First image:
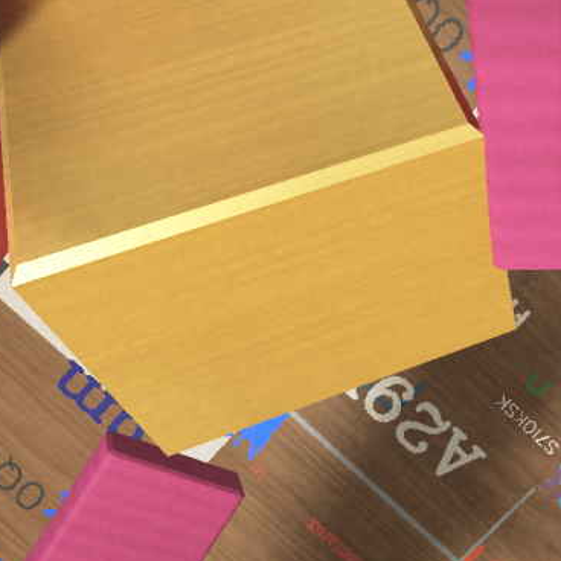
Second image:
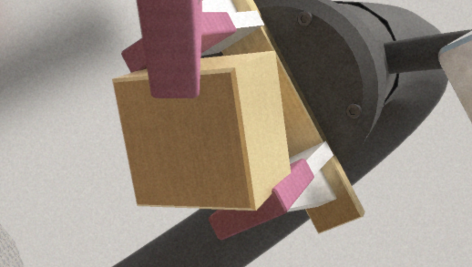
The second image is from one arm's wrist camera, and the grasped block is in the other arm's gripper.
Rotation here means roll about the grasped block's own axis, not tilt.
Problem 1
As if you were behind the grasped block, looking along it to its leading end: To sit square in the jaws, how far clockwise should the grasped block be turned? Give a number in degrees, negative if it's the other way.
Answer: 23
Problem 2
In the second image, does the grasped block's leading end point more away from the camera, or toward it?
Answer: Toward
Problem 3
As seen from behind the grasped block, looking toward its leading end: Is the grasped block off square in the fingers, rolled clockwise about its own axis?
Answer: No
